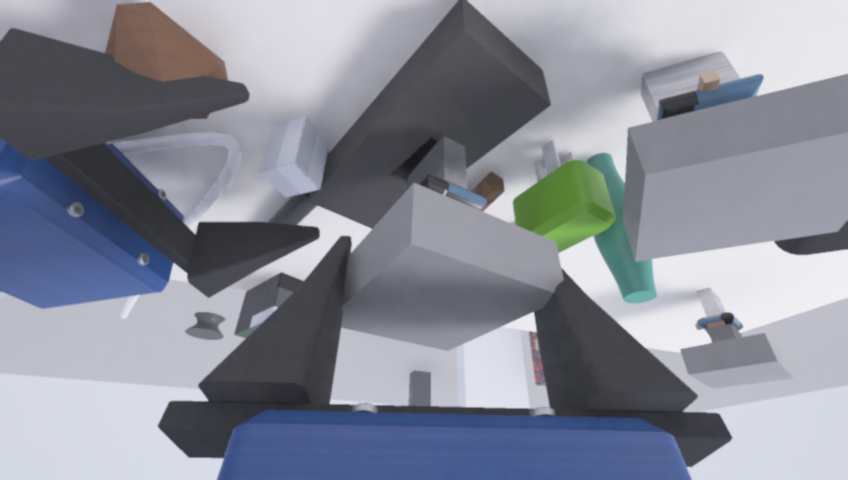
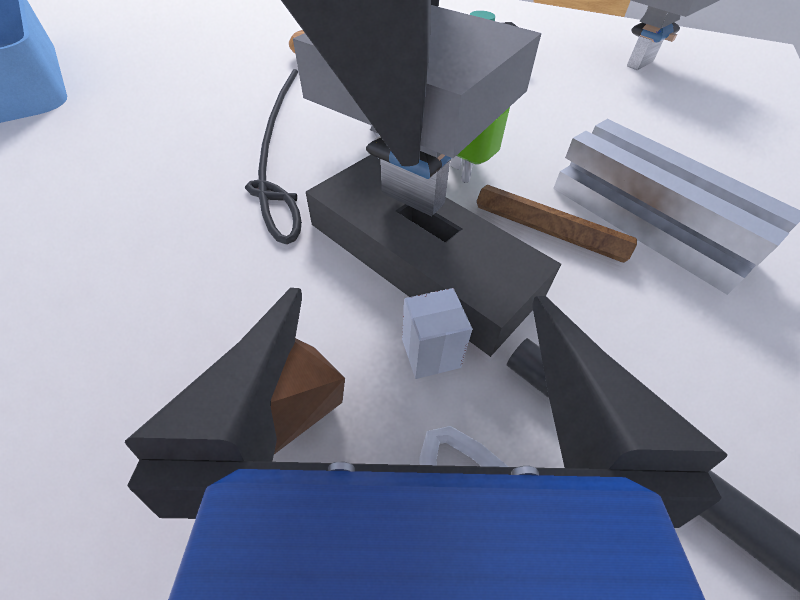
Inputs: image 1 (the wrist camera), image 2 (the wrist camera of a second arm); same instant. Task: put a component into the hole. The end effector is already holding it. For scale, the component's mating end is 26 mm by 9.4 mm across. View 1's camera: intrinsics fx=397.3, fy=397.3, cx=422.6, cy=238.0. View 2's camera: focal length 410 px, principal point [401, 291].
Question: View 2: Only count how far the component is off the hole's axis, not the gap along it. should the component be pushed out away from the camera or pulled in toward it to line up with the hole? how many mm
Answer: pulled in toward the camera, 5.9 mm
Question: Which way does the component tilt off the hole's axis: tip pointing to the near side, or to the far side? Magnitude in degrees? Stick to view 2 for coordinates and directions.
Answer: 0°
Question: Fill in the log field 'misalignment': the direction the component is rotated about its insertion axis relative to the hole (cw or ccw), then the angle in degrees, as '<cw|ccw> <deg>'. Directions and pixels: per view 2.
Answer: ccw 7
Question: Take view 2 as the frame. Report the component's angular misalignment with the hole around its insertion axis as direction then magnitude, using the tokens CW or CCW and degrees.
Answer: CCW 7
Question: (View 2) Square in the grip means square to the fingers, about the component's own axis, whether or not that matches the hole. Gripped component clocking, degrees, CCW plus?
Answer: -29°
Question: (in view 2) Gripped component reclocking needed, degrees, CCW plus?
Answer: +29°
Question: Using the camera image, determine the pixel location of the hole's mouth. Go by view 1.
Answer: [420, 163]
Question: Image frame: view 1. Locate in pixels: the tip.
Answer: [435, 160]
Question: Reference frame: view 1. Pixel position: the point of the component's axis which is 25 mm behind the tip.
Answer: [434, 212]
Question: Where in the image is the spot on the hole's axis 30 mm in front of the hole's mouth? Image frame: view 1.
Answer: [418, 223]
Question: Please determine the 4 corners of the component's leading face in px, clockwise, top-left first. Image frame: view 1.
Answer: [443, 135], [463, 145], [428, 182], [409, 174]
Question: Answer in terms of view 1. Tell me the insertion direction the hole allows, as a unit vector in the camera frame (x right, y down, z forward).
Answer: [0.02, -0.84, 0.54]
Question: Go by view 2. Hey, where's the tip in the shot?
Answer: [412, 199]
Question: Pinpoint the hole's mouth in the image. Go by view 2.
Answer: [428, 219]
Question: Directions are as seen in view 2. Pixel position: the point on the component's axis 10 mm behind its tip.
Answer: [413, 179]
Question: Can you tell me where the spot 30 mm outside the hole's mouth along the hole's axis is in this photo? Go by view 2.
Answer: [434, 157]
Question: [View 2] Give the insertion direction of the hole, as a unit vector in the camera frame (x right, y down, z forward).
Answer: [-0.03, 0.62, 0.78]
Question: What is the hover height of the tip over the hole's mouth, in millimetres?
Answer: 5.5 mm
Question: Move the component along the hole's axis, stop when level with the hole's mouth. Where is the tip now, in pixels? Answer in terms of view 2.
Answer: [412, 209]
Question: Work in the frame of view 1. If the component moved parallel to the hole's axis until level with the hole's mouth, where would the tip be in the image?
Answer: [435, 150]
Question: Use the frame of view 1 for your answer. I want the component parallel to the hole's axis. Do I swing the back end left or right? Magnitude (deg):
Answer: 0°
